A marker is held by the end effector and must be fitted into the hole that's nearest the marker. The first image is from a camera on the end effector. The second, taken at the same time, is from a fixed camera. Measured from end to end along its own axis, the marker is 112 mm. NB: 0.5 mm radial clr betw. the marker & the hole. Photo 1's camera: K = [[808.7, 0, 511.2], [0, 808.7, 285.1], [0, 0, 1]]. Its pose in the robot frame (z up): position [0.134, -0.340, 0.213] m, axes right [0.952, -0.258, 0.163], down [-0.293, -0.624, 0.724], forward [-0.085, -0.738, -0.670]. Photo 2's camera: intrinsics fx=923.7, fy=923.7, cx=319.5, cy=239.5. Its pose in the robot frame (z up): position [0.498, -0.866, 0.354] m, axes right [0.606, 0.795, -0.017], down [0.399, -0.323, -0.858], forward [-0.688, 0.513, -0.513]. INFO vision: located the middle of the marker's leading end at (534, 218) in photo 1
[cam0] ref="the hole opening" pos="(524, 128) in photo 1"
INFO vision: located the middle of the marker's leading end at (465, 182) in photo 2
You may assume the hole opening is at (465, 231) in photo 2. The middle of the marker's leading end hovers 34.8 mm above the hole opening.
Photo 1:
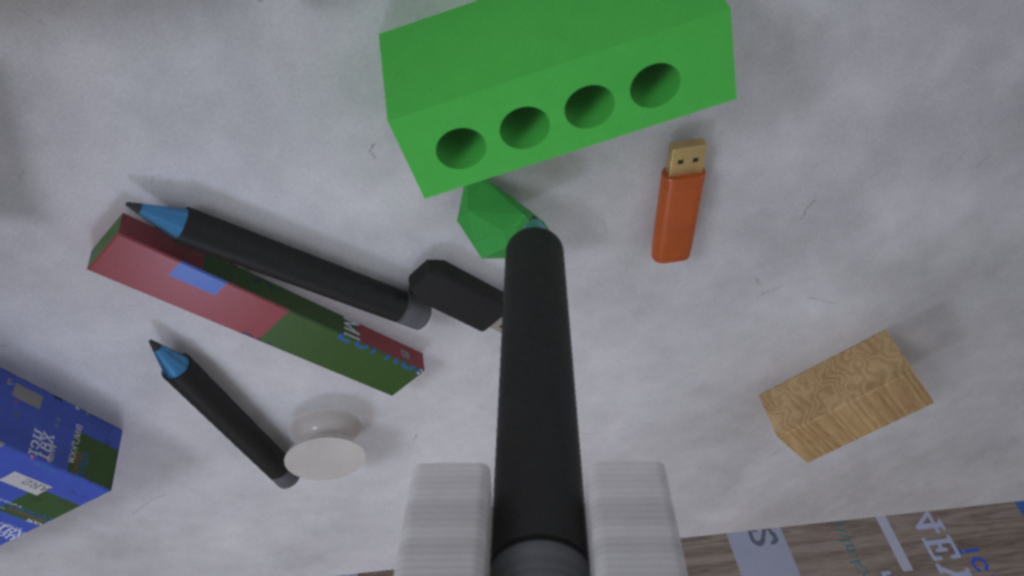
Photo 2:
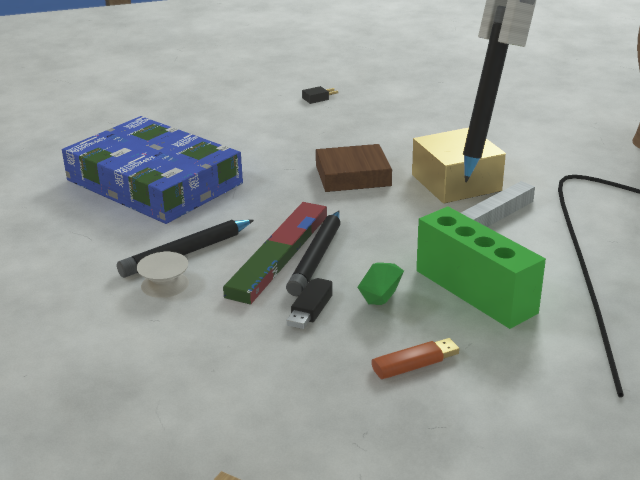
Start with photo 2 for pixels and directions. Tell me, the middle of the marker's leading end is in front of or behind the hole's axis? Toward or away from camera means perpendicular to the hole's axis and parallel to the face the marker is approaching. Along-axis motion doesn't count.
behind
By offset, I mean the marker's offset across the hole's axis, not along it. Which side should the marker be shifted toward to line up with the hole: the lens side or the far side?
the lens side
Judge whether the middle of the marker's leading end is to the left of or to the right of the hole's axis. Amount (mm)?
left, 2 mm
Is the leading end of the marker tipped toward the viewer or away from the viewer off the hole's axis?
toward
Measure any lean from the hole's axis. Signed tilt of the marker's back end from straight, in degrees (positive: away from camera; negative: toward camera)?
+18°
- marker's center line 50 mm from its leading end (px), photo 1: (536, 339)
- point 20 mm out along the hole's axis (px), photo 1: (539, 176)
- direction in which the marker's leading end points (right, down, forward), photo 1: [0.02, -0.50, 0.86]
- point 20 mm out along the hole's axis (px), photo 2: (467, 204)
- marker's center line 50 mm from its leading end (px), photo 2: (483, 106)
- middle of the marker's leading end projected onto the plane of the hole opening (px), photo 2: (462, 228)
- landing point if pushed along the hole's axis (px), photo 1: (509, 129)
